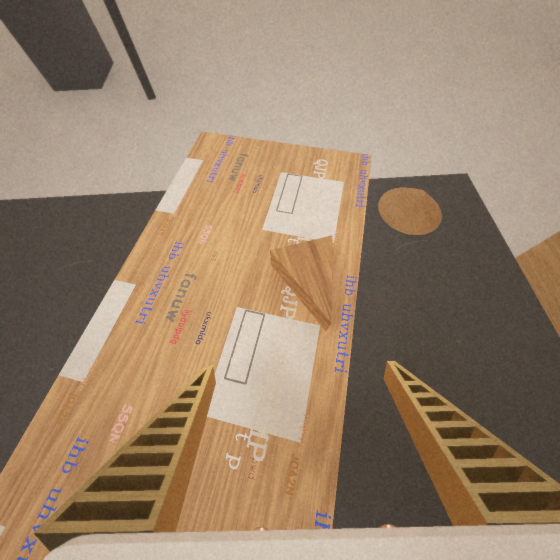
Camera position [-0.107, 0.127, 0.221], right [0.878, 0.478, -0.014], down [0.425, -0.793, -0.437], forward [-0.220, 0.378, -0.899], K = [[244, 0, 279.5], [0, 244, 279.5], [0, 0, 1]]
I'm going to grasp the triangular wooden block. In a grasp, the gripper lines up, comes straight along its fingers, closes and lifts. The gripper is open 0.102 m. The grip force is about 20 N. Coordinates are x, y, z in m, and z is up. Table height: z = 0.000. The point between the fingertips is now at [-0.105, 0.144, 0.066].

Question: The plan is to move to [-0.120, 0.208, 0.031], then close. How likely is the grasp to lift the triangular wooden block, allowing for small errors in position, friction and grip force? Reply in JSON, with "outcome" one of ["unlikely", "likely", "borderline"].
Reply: {"outcome": "borderline"}
